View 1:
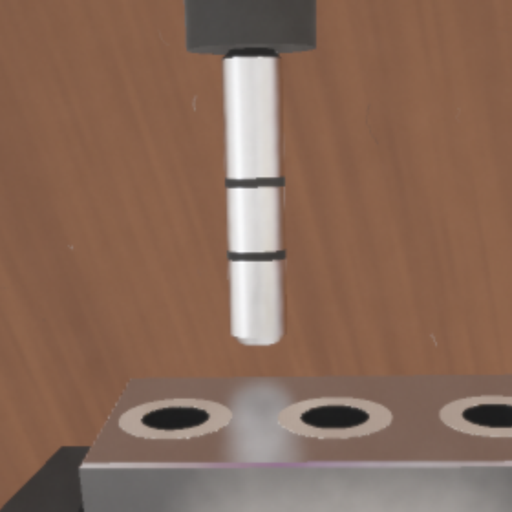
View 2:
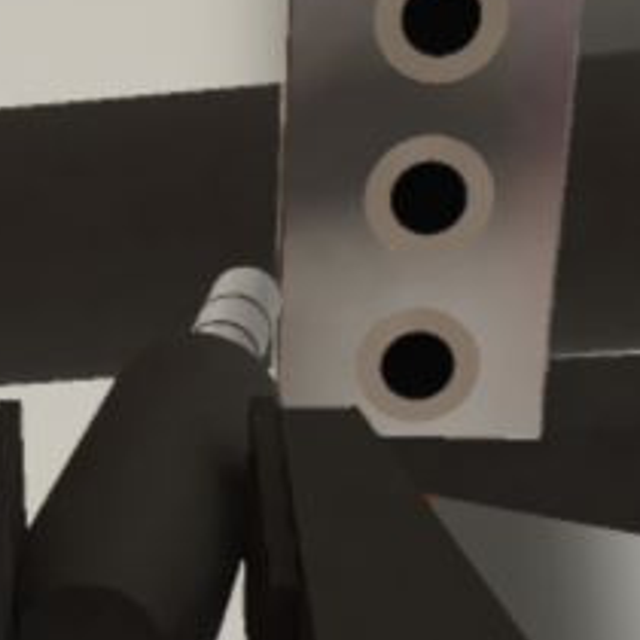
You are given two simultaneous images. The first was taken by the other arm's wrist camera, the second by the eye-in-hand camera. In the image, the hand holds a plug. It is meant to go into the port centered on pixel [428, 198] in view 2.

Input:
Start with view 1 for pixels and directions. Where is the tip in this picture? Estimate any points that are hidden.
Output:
(258, 341)
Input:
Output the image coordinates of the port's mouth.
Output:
(334, 417)
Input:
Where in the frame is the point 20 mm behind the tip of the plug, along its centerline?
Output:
(254, 152)
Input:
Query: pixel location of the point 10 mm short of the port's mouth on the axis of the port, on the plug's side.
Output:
(333, 317)
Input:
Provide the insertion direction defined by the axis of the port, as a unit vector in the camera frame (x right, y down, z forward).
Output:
[0.03, 0.91, 0.42]
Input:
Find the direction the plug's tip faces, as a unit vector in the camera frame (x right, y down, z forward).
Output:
[0.02, 0.95, 0.31]
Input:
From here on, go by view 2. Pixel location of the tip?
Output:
(247, 298)
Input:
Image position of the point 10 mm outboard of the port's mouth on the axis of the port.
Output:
(438, 228)
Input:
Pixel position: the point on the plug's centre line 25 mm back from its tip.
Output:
(205, 392)
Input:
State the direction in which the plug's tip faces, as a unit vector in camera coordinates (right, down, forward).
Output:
[0.25, -0.39, 0.89]
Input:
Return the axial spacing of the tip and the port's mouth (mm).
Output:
3
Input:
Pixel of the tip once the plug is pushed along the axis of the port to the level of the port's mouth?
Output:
(247, 288)
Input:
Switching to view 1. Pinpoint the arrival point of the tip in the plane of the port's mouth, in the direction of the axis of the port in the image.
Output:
(259, 367)
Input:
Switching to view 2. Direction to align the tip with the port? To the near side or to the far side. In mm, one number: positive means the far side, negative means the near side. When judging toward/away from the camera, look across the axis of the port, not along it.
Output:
-6
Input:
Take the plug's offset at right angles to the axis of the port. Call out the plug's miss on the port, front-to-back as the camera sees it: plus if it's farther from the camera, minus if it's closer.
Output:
+6 mm
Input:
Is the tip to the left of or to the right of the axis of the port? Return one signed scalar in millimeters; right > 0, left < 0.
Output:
-17
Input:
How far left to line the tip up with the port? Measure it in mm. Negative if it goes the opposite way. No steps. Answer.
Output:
-17
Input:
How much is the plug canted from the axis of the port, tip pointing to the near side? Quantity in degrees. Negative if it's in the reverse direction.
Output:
-1
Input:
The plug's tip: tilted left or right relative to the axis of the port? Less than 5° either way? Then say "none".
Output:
Right
